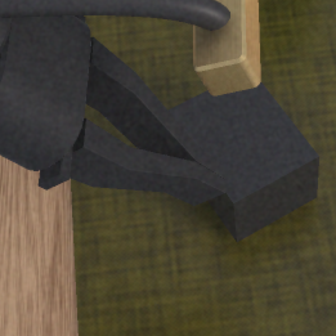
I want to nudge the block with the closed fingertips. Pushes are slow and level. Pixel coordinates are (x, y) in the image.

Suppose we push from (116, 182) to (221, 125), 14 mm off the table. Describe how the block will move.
It slides, and turns clockwise by about 40° (seen from above).
